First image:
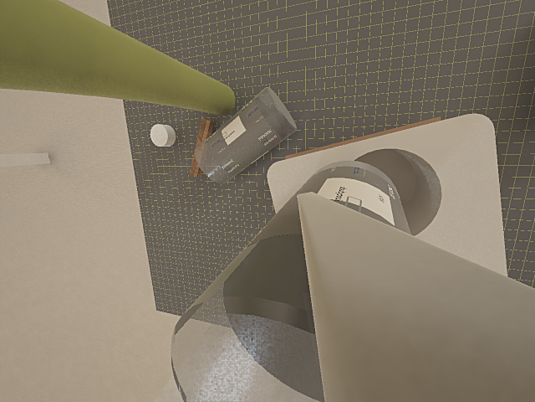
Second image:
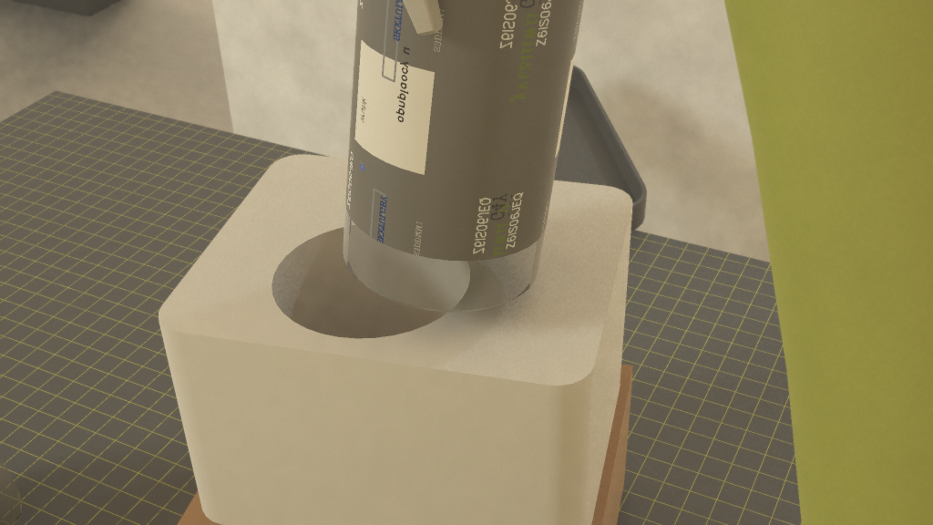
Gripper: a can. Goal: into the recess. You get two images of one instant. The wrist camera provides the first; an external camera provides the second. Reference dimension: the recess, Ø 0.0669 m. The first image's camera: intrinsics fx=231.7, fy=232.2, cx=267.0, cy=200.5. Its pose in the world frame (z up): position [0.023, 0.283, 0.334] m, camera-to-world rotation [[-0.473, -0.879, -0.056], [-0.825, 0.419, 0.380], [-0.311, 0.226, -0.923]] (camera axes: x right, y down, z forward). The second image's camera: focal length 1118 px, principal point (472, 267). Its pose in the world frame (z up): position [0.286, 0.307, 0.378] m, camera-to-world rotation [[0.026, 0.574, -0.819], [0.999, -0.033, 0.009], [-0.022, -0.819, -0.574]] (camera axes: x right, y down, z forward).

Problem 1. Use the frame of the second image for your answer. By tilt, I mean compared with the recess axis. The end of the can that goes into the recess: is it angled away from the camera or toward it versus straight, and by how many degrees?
Toward the camera, 3.1°
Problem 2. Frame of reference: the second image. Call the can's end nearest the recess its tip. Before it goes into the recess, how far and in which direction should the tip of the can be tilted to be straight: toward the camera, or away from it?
3.1° away from the camera
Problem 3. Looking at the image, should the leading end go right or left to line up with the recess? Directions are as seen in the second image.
left
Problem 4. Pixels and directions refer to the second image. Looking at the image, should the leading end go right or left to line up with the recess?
left
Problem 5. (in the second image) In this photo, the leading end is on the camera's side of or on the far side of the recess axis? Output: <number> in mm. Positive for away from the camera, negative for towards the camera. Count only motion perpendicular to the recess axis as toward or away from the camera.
-8.9
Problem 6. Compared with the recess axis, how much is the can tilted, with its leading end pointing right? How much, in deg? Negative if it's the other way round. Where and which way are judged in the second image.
-8.0
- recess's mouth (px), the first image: (384, 197)
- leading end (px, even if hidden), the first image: (346, 206)
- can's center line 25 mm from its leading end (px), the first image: (342, 221)
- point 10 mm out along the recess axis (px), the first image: (386, 201)
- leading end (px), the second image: (440, 261)
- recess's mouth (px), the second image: (371, 276)
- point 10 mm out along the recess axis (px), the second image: (369, 252)
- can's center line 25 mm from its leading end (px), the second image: (448, 193)
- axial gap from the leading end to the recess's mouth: 10.6 mm
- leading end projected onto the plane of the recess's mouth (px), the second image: (442, 287)
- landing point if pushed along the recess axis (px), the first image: (346, 202)
